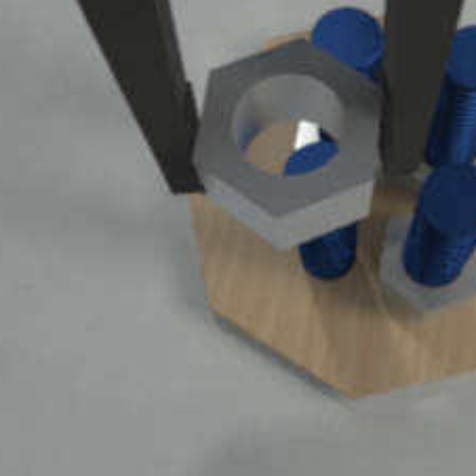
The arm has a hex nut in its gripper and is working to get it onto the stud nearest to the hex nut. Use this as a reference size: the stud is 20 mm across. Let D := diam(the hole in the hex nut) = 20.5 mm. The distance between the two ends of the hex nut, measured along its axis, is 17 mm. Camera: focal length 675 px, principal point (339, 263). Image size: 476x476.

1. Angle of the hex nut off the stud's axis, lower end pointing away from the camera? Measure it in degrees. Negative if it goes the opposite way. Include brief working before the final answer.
If it were straight, the hex nut would be seen about 24° from end-on
It's seen about 26° from end-on
Its top leans 26 - 24 = 2° away from the camera, so its lower end points toward the camera
Answer: -2
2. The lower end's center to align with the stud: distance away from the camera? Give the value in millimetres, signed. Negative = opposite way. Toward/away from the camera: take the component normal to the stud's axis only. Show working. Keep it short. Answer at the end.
Lower end at (293, 165), stud at (321, 175)
Gap along the axis ≈ 27.0 mm
Pushed straight on, it lands at (302, 210)
Its miss has a component of 31.9 px toward the camera
Scale that way ≈ 3.85 px/mm
Offset = 31.9 / 3.85 = 8.3 mm
Answer: +8.3
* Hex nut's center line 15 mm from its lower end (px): (290, 129)
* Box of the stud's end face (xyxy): [284, 141, 358, 210]
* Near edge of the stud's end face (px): (326, 210)
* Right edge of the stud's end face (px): (357, 170)
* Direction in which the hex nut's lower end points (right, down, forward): [-0.02, 0.31, 0.95]
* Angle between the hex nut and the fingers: 24 deg
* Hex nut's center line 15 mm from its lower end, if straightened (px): (287, 132)
